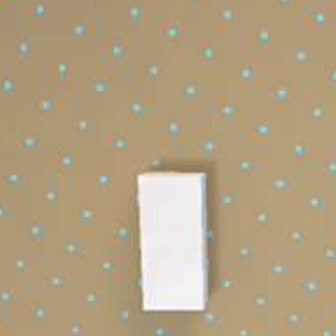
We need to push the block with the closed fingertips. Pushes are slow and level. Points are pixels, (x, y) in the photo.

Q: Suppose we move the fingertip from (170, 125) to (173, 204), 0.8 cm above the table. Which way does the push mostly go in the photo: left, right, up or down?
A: down

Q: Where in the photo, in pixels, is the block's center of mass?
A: (174, 240)

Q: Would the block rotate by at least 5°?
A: No.
